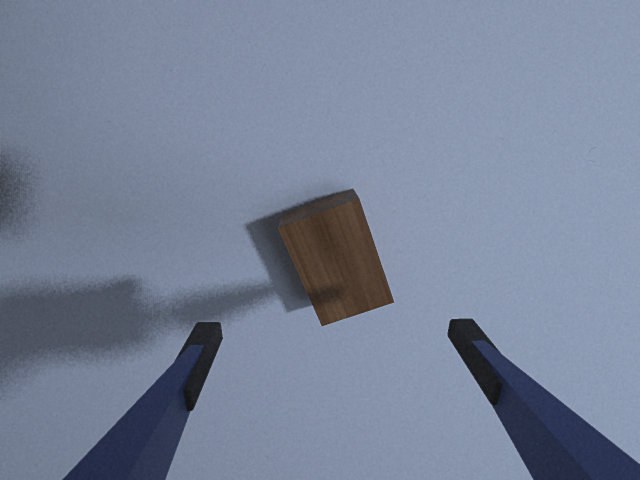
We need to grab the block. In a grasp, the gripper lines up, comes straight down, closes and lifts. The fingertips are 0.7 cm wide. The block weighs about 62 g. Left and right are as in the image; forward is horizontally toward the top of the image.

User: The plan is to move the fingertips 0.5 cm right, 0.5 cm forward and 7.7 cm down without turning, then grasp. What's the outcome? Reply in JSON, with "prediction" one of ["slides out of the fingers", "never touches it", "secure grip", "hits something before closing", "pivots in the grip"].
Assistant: {"prediction": "secure grip"}

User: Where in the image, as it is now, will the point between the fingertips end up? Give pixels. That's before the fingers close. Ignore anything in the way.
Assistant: (335, 251)
